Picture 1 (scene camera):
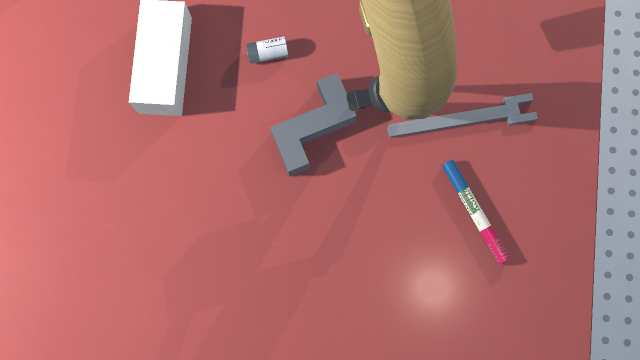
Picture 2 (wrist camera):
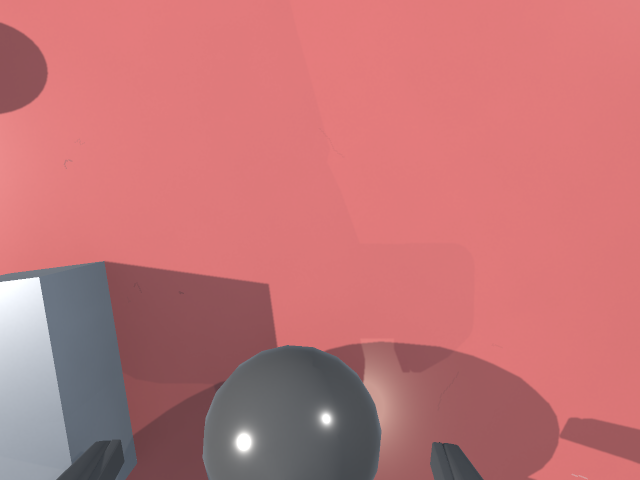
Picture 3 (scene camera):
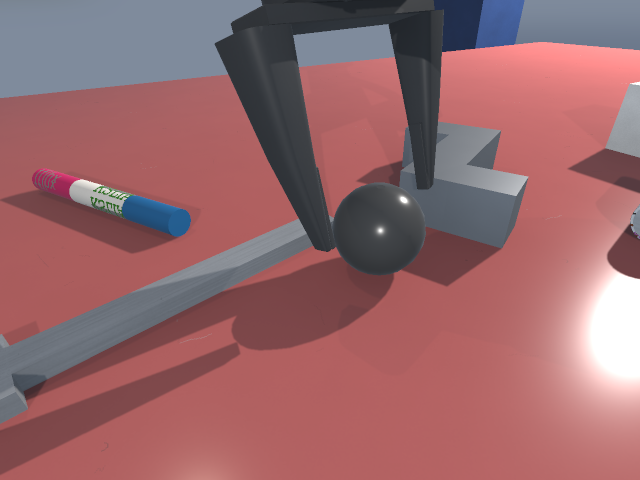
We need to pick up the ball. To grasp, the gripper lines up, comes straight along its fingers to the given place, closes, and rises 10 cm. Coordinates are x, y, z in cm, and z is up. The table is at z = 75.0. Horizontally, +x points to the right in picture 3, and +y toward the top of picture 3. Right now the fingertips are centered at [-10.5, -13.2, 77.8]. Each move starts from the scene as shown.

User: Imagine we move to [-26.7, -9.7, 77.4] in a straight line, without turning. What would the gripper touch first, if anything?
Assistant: Nothing

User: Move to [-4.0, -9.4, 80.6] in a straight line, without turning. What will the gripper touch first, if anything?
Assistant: The Z-shaped steel piece

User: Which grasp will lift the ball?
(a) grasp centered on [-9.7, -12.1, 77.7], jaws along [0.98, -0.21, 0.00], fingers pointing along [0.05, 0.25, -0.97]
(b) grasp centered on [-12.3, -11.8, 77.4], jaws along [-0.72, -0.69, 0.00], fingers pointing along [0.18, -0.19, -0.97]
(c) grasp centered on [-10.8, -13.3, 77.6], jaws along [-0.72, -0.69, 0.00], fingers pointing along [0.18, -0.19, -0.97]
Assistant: (c)

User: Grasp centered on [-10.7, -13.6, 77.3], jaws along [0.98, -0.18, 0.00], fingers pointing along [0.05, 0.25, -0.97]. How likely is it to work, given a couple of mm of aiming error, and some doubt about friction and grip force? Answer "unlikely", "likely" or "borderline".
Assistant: likely

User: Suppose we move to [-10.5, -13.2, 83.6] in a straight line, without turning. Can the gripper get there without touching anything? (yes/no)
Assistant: yes
